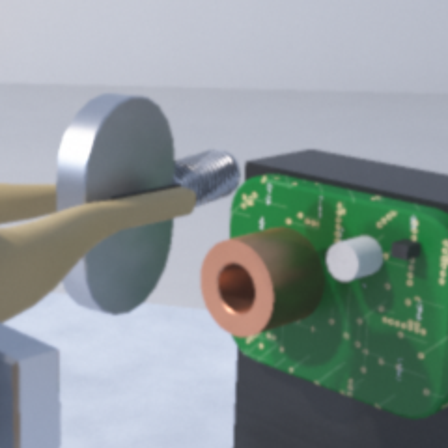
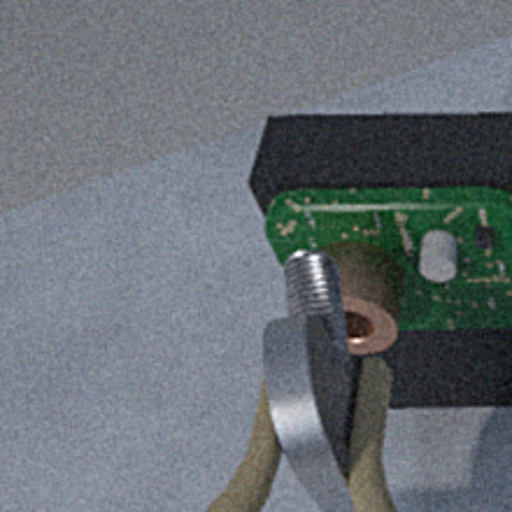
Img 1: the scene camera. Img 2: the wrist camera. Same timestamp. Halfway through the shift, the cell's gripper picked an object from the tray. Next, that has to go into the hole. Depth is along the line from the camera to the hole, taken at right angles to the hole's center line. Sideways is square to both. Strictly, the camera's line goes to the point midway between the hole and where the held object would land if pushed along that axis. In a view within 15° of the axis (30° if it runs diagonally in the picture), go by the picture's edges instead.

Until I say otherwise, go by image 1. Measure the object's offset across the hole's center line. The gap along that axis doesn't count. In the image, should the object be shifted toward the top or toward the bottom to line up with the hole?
Toward the bottom

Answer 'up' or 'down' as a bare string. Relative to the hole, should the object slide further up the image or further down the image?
down

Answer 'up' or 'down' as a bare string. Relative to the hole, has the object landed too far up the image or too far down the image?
up

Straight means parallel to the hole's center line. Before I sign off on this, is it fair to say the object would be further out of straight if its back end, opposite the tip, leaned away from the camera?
No

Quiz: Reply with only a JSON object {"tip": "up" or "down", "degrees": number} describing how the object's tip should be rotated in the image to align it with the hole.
{"tip": "down", "degrees": 5}

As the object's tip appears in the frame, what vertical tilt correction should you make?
Tip tilted down

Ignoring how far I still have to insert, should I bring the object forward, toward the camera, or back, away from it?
I should bring it back.
